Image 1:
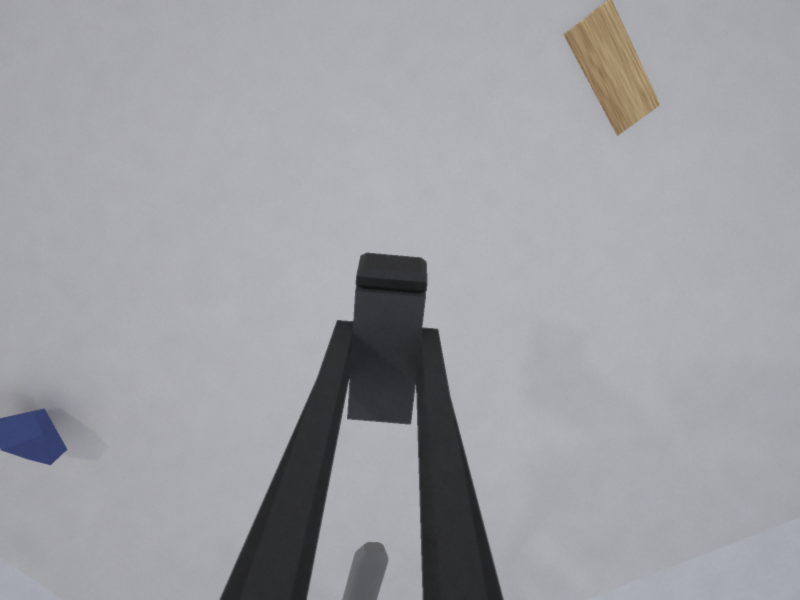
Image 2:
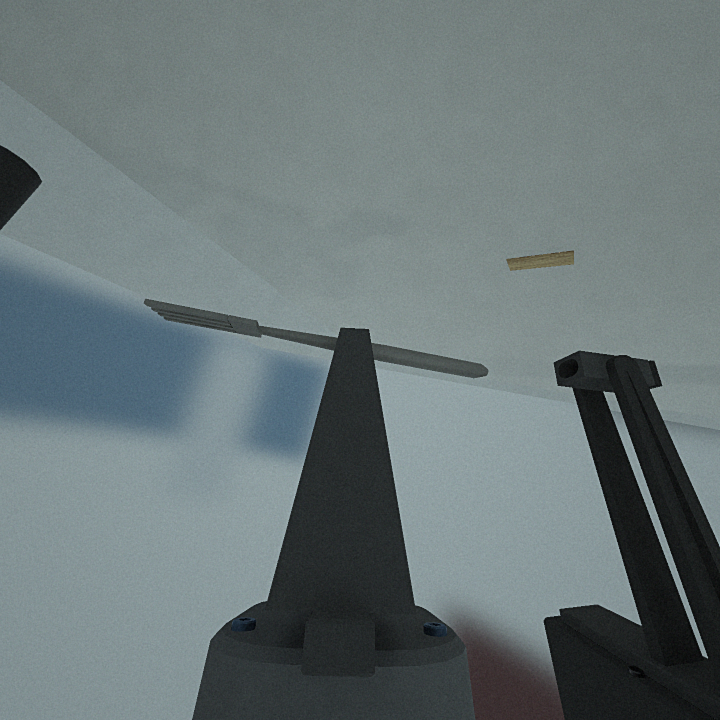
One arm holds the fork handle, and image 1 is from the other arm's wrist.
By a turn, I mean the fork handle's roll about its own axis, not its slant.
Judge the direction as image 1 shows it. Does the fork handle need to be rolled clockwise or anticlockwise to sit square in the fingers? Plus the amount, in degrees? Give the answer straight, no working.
Clockwise, 21.8°
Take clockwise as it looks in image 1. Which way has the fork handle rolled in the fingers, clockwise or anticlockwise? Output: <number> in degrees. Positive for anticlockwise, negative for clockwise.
+21.8
